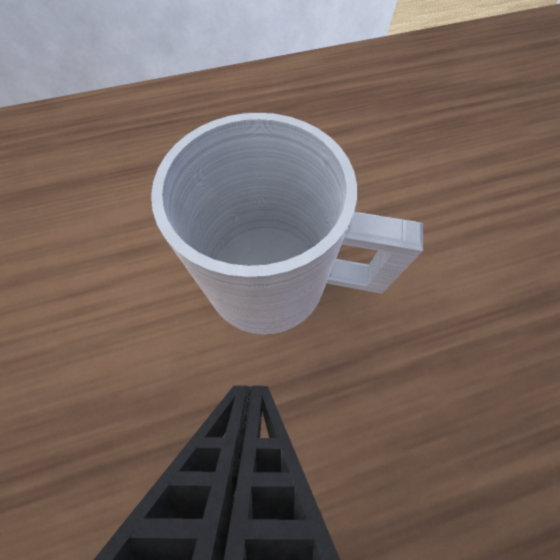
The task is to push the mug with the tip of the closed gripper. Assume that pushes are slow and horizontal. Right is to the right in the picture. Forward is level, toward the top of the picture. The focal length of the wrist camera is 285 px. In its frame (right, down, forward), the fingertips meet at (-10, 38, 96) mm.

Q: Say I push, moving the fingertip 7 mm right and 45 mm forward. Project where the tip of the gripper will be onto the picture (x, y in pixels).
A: (274, 270)

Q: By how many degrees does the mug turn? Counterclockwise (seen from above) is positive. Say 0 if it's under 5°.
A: 0
